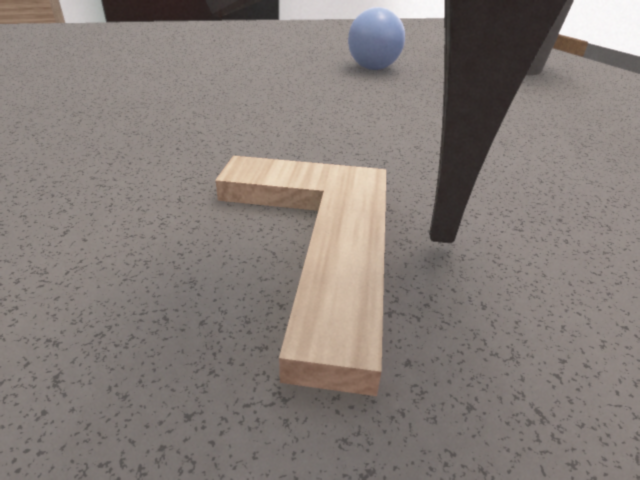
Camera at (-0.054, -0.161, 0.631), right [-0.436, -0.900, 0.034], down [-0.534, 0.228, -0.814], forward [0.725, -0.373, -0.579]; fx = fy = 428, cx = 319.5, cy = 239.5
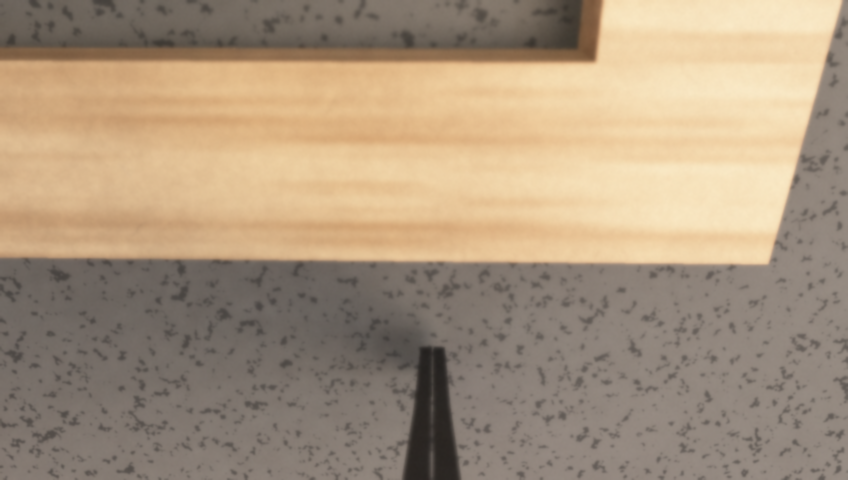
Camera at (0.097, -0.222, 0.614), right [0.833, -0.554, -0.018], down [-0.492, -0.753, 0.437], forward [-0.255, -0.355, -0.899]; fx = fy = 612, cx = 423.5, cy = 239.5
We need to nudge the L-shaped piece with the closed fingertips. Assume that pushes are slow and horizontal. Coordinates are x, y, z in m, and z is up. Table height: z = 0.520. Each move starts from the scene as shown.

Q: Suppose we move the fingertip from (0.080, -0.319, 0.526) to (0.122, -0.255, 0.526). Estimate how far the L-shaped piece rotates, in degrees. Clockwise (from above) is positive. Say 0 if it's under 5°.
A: -22

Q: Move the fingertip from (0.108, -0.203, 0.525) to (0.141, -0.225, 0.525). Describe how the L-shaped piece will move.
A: It slides, and turns clockwise by about 10° (seen from above).

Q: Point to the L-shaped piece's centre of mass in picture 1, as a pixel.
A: (323, 225)
